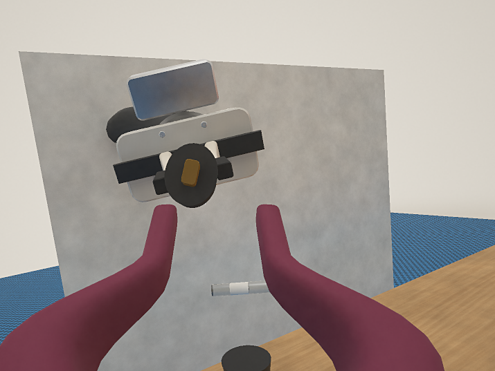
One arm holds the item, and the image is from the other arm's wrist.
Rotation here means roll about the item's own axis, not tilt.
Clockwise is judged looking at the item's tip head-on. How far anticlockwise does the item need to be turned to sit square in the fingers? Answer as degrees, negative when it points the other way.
26

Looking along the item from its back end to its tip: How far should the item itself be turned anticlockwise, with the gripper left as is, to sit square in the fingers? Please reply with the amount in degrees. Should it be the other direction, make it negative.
-26

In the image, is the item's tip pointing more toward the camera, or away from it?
toward

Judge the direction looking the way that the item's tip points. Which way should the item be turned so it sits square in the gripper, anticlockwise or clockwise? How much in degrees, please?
26° clockwise
